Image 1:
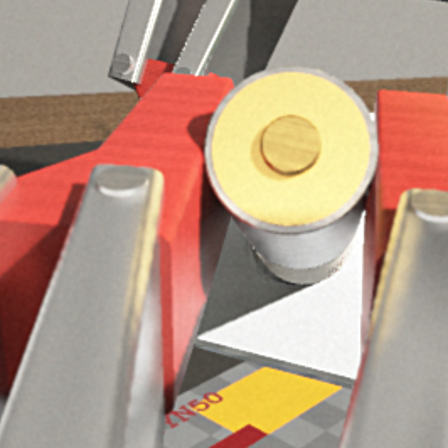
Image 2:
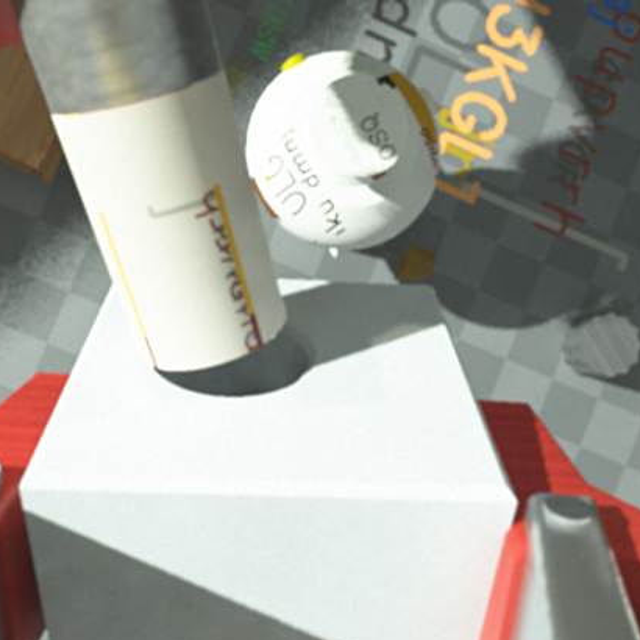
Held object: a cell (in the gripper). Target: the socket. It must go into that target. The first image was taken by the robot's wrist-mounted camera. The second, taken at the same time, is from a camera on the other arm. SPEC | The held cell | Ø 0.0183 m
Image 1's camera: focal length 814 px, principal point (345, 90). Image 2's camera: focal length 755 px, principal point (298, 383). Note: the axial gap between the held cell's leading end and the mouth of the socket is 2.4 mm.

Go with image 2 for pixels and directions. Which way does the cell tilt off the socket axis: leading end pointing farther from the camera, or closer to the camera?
closer
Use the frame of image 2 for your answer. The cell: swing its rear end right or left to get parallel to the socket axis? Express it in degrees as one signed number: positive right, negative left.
15.2
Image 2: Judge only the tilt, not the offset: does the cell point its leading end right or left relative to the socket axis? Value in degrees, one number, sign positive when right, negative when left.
15.2
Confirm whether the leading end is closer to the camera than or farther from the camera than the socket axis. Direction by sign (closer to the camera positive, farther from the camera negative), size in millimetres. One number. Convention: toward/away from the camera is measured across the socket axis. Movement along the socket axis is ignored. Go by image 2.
-0.3
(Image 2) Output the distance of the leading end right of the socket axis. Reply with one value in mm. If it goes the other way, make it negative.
-2.3
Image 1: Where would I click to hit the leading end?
(305, 232)
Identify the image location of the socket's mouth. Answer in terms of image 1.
(297, 232)
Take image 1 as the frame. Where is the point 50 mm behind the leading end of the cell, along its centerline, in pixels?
(295, 176)
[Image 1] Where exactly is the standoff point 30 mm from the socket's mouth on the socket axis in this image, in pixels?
(242, 185)
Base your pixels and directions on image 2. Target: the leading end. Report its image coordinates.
(214, 334)
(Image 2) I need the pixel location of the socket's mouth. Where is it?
(233, 352)
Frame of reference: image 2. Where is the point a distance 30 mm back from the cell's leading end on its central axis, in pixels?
(134, 78)
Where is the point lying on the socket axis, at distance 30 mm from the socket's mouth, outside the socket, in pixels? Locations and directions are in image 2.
(234, 98)
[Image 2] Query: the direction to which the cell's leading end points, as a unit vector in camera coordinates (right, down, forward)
[0.22, 0.85, 0.48]
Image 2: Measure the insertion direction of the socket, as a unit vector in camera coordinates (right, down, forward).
[-0.05, 0.85, 0.53]
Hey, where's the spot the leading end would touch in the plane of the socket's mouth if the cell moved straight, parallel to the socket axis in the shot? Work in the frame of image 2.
(214, 350)
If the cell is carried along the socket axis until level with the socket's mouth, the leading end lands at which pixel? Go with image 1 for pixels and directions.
(308, 235)
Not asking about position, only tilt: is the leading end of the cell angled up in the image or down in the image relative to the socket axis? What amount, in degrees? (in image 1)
up, 6.1°
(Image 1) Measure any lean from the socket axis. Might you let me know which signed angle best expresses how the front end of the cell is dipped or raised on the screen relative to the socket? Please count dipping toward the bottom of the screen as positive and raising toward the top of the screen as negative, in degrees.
-6.1°
